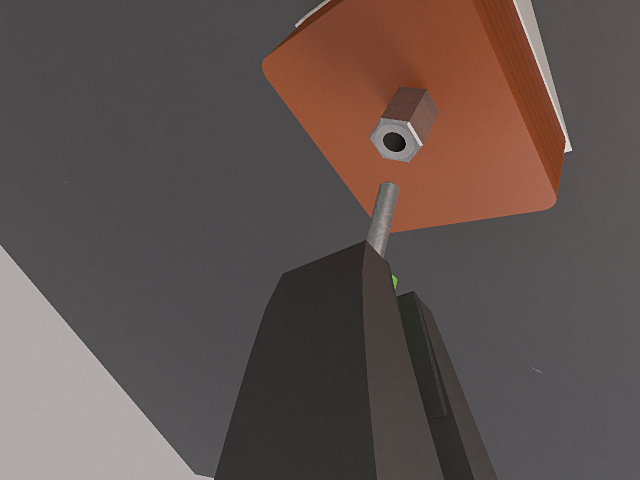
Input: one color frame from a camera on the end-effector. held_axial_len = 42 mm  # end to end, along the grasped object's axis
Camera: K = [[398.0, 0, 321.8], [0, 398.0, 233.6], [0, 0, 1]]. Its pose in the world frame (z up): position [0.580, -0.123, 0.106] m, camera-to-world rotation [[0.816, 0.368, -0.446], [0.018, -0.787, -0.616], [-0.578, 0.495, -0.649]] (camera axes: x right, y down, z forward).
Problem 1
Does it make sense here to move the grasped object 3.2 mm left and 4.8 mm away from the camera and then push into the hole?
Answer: No. That move goes the wrong way. Swing the grasped object's back end 13° left and 18° towards the camera, pivoting on its tip. Move the grasped object 3.2 mm left and 4.8 mm towards the camera. Then push it straight in.

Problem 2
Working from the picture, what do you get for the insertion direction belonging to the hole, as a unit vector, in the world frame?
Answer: [-0.16, 0.24, -0.96]

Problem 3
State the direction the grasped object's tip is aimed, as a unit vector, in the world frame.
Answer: [-0.24, 0.57, -0.79]

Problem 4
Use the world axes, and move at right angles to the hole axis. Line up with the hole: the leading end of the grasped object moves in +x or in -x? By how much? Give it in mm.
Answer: 1.2 mm -x
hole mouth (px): (394, 142)
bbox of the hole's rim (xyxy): [383, 132, 405, 151]
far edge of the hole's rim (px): (390, 150)
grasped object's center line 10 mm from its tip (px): (378, 232)
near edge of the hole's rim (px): (398, 133)
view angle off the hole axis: 41°
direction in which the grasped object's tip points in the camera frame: [0.27, -0.93, 0.27]
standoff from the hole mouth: 5.7 mm
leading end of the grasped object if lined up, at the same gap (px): (384, 160)
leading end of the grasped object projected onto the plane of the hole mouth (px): (399, 166)
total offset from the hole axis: 5.7 mm
